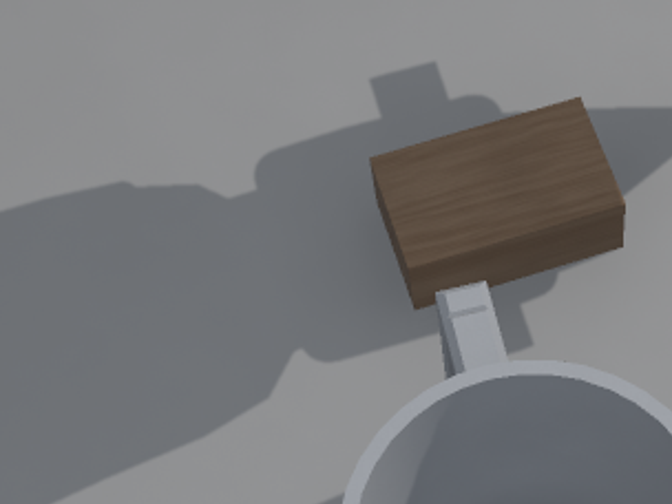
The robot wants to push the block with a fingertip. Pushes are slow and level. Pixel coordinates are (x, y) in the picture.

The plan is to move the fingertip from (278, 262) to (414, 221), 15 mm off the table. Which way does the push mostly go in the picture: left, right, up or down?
right

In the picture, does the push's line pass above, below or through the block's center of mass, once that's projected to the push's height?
Through it

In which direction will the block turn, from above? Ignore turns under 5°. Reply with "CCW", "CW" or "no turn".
no turn
